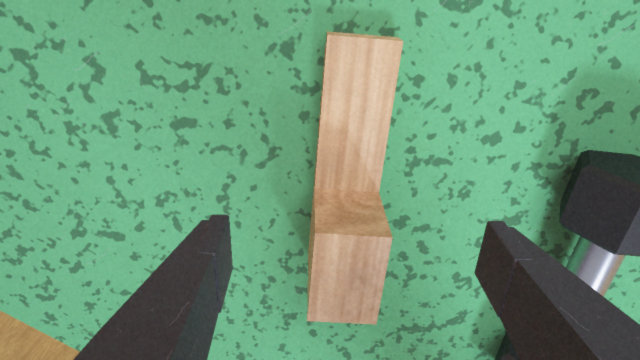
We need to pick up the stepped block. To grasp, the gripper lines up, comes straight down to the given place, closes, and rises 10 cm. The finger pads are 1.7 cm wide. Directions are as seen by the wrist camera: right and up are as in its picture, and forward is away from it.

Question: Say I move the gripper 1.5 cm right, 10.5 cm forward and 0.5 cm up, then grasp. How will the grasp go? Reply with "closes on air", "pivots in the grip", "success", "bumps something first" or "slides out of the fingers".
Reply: success
